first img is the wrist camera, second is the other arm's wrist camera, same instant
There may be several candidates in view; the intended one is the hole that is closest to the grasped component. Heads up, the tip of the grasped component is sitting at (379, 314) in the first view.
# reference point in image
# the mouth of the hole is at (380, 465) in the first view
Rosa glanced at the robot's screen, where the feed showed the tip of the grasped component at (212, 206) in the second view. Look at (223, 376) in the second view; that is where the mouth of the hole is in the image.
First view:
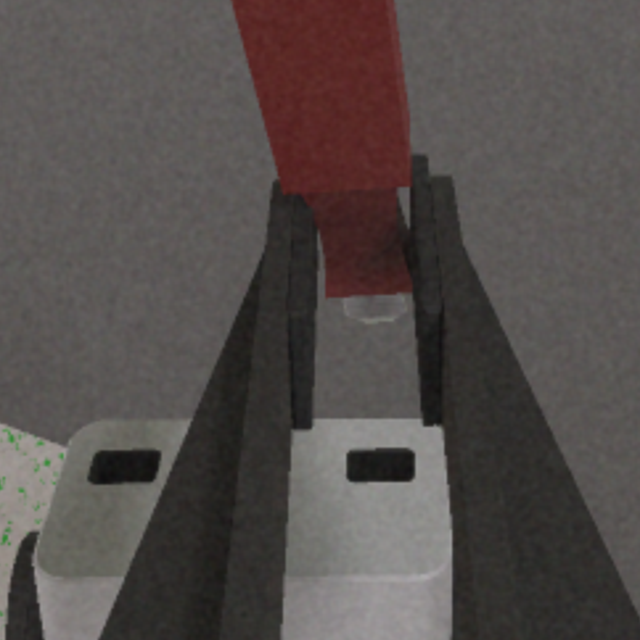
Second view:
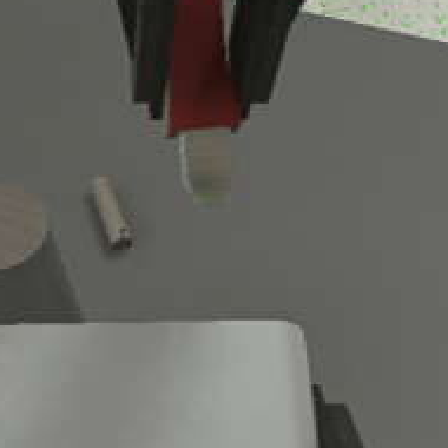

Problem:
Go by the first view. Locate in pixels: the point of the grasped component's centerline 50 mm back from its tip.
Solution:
(336, 95)
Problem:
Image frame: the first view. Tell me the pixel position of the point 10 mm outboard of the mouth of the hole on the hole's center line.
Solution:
(380, 411)
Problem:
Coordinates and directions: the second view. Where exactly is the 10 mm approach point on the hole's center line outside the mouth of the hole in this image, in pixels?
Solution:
(218, 314)
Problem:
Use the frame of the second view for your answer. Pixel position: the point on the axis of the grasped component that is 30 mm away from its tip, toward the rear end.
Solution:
(191, 27)
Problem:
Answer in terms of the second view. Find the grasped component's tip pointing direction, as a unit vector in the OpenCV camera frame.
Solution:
[0.10, 0.98, -0.18]
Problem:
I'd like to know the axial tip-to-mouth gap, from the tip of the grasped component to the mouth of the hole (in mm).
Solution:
28.3 mm
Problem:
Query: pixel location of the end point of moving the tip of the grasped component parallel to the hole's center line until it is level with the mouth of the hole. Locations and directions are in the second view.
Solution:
(225, 371)
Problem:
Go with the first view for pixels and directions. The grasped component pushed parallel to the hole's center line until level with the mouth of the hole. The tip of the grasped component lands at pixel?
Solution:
(381, 474)
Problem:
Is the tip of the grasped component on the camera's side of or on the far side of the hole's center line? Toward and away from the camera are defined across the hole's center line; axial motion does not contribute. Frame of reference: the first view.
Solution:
Camera's side
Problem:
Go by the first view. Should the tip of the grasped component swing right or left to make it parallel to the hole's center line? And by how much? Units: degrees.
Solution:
Left, 5 degrees
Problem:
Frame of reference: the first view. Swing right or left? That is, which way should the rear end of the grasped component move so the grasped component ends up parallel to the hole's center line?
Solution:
Right
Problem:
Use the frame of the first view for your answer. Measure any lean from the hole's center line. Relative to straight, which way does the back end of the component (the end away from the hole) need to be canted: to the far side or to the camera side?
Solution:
Far side
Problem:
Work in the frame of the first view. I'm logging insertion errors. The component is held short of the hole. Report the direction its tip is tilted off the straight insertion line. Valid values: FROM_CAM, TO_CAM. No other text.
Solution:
FROM_CAM
